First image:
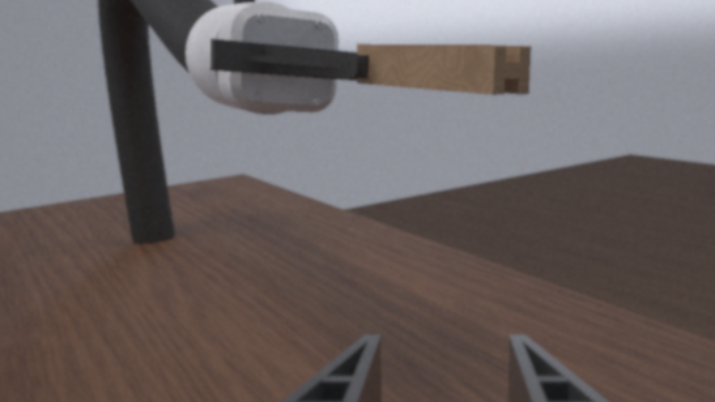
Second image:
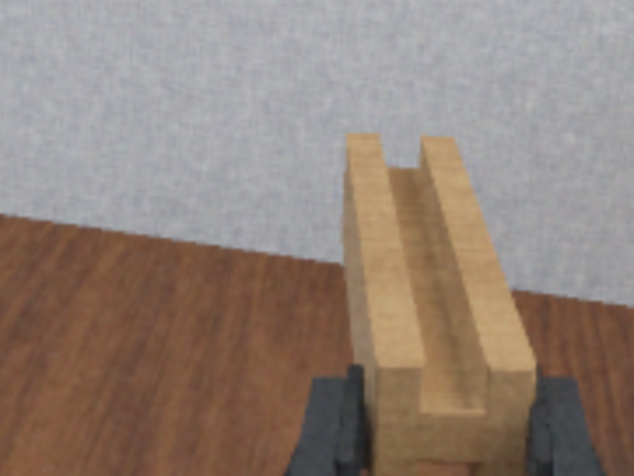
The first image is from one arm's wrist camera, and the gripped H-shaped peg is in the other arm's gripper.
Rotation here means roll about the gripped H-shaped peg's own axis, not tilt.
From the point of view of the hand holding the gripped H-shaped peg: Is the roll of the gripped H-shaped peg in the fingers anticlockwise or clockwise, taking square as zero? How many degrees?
Clockwise, 4°
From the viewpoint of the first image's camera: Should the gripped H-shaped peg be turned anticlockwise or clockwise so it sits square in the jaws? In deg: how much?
Clockwise, 4°
